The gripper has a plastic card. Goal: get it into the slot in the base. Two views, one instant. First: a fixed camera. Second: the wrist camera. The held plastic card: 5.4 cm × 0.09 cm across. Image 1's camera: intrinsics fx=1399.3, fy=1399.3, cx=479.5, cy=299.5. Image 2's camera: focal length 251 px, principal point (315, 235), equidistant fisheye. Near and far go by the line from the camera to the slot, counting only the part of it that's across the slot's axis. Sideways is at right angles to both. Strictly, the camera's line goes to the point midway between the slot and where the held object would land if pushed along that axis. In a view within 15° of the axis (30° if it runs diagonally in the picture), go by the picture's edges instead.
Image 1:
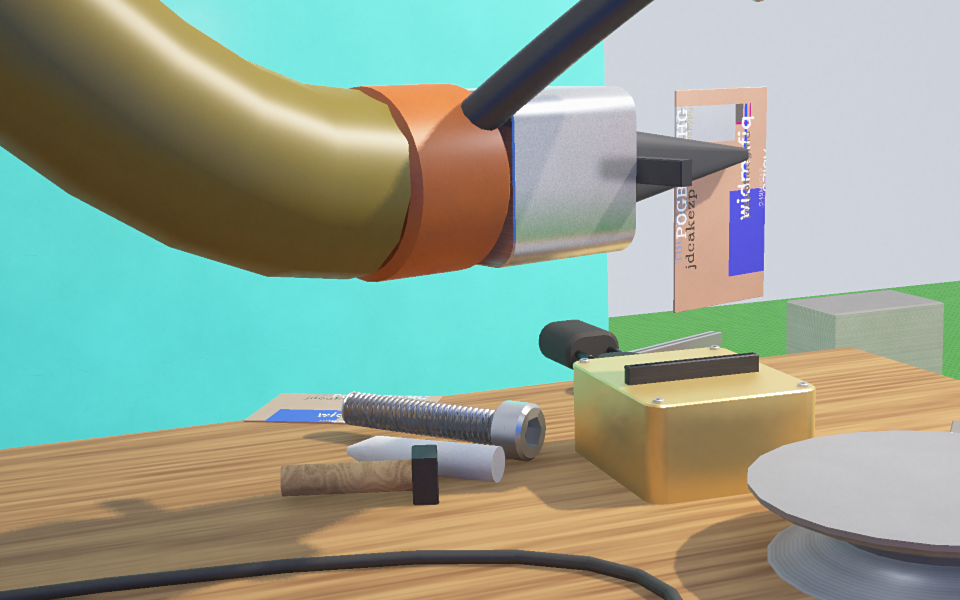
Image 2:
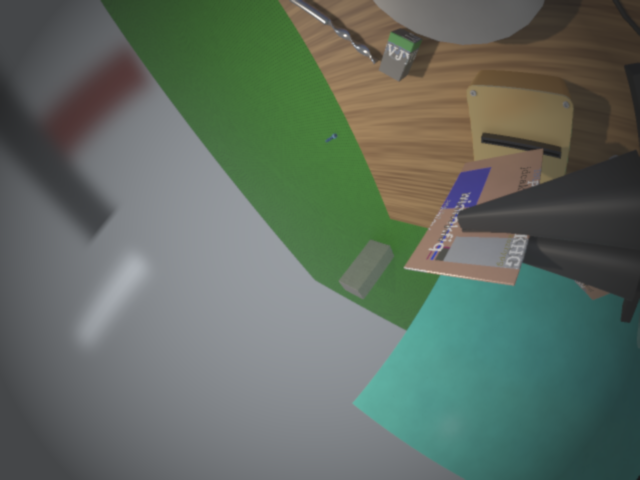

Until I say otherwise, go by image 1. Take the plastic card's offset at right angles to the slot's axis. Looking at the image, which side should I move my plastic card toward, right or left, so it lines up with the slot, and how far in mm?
Left, 11.0 mm
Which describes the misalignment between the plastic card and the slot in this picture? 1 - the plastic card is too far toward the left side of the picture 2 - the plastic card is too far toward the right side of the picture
2
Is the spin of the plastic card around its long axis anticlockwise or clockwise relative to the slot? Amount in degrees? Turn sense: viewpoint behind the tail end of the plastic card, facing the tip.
Anticlockwise, 23 degrees
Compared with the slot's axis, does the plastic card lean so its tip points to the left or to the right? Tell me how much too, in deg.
Left, 1 degree
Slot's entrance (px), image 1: (692, 359)
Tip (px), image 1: (719, 304)
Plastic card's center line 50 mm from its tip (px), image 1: (721, 180)
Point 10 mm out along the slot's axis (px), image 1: (692, 335)
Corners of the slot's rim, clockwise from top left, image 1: (629, 365), (751, 353), (753, 353), (631, 366)
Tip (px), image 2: (502, 156)
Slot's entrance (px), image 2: (520, 147)
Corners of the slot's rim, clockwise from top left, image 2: (483, 139), (558, 154), (558, 156), (483, 141)
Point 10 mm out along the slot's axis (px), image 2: (519, 155)
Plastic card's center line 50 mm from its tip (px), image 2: (481, 213)
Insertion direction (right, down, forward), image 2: [0.63, -0.72, 0.30]
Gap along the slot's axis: 22.9 mm
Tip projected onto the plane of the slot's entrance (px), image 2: (507, 138)
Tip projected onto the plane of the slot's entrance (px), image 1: (719, 359)
